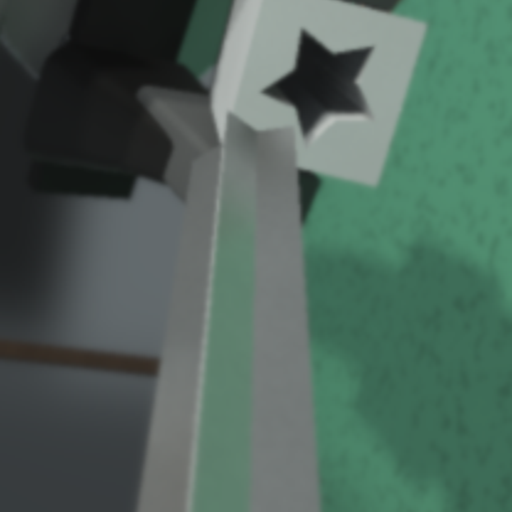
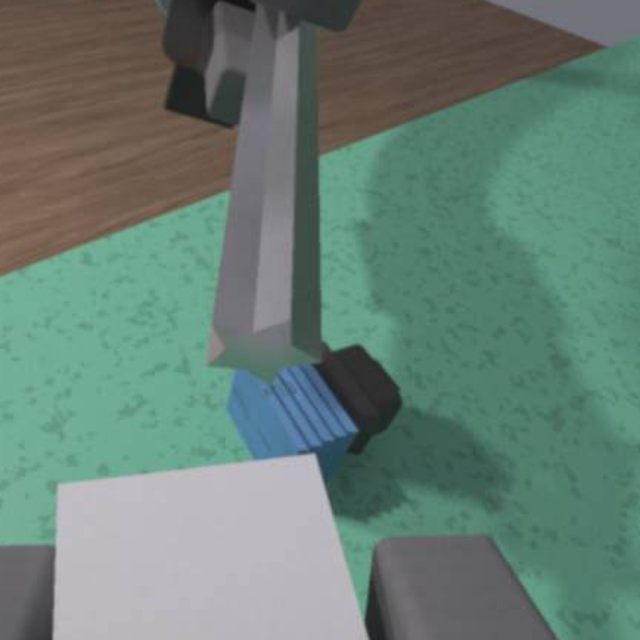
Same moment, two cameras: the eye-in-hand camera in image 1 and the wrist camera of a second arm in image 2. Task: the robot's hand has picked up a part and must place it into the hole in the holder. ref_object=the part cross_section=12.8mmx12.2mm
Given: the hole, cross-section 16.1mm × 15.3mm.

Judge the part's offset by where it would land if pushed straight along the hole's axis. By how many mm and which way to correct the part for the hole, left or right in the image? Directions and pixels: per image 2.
10.2 mm left
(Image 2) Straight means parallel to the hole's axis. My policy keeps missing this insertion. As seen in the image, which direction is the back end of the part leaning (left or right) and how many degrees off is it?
Right, 15 degrees
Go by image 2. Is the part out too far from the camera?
No
